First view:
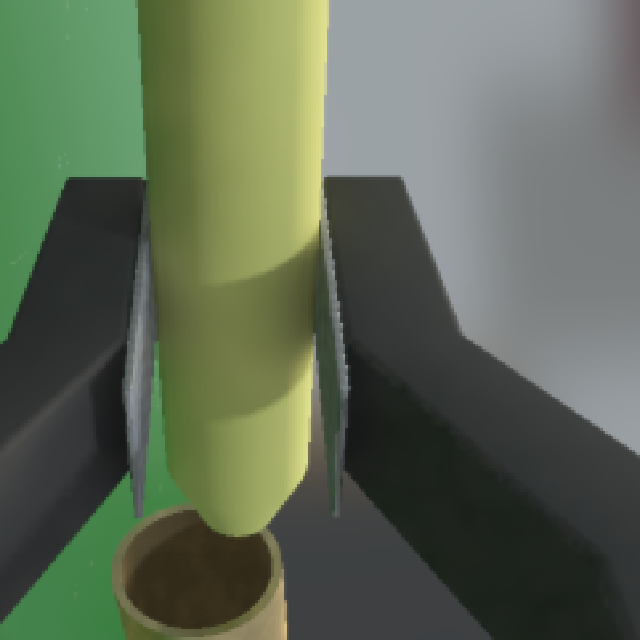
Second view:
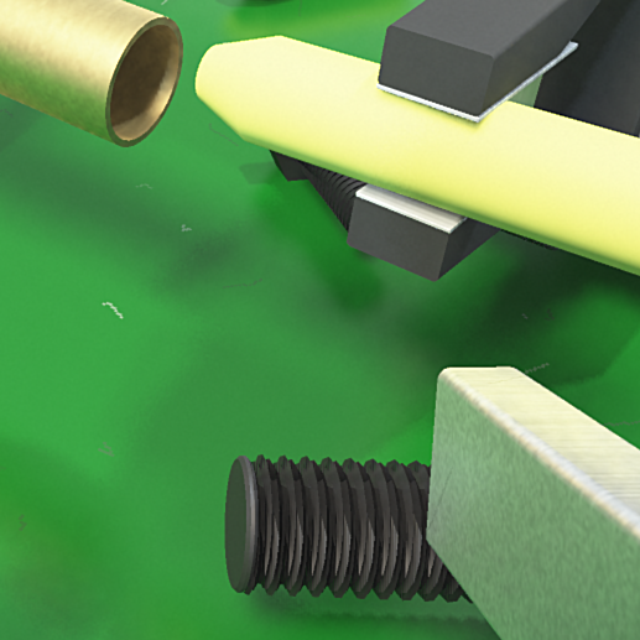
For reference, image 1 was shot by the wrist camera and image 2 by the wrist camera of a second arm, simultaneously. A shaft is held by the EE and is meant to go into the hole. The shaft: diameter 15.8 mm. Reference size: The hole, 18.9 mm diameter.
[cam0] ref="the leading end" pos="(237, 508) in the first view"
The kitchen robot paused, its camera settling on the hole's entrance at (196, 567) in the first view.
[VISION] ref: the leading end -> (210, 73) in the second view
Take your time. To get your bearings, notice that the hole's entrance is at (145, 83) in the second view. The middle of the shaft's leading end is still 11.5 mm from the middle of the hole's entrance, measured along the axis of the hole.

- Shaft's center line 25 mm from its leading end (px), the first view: (235, 356)
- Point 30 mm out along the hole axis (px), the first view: (171, 400)
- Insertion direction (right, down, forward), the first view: [0.05, 0.84, 0.54]
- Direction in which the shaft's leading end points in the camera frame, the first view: [-0.01, 0.83, 0.56]
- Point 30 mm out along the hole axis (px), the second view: (310, 149)
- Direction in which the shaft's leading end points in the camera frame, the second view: [-0.81, -0.38, 0.45]
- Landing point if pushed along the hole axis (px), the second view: (149, 49)
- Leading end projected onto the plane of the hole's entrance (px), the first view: (243, 565)
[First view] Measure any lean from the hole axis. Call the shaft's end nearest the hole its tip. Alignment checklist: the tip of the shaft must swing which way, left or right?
right
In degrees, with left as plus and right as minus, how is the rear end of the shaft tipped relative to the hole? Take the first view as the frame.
-3°
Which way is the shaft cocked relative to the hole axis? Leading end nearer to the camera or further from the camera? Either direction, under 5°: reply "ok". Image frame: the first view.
ok
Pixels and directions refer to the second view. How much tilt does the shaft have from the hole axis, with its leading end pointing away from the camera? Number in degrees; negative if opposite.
1
